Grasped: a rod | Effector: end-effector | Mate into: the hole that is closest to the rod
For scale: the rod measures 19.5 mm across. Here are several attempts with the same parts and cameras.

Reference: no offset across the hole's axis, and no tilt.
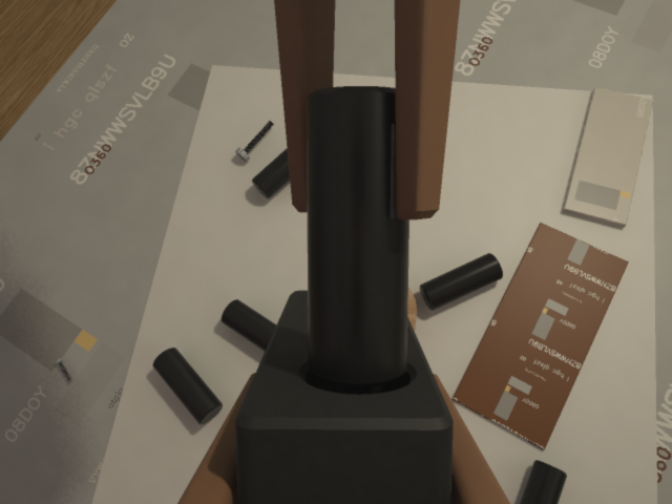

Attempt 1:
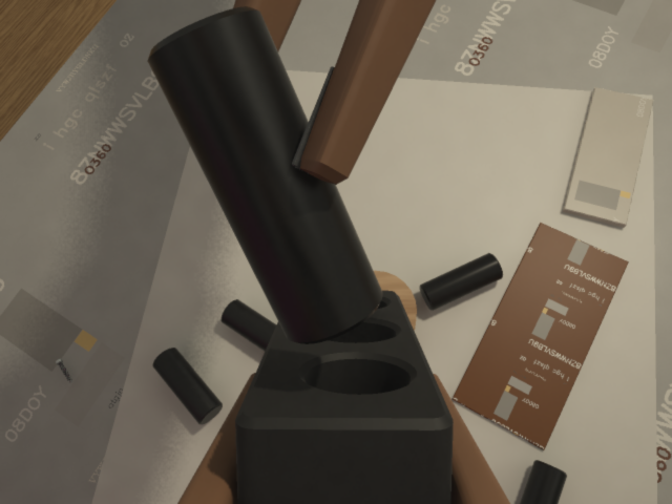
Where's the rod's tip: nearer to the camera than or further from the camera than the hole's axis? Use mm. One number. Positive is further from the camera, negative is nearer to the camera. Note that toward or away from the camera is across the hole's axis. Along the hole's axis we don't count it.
-6.5
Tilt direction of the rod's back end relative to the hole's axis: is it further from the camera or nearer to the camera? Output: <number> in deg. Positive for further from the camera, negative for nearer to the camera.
-9
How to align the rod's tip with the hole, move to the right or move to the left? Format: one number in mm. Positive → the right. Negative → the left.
+4.2

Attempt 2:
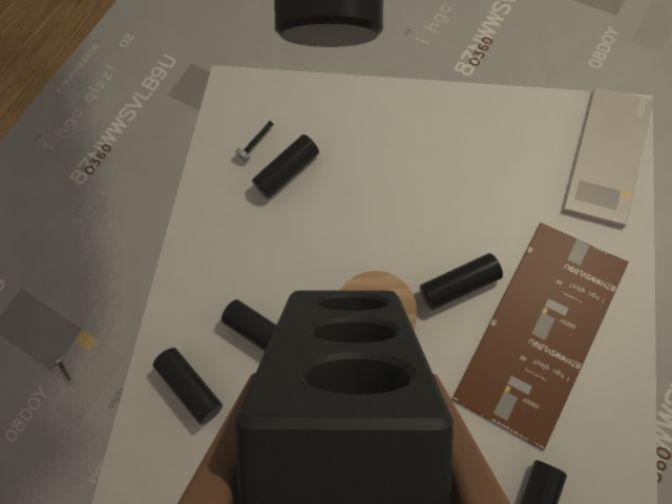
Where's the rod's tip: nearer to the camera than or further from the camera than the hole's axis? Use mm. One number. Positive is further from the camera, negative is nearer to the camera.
-1.1
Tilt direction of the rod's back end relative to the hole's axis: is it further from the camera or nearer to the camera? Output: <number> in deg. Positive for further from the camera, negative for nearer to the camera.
0
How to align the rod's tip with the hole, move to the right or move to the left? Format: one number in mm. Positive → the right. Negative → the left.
+5.4

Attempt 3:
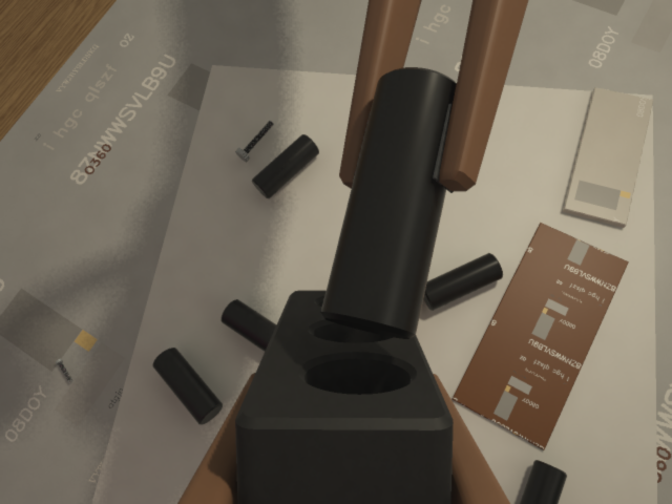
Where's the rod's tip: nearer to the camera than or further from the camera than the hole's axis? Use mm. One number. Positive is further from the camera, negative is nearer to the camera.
+2.5
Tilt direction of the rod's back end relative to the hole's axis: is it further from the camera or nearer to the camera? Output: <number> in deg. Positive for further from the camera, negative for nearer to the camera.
+20
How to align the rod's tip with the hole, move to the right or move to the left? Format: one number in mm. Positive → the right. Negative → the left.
-1.8
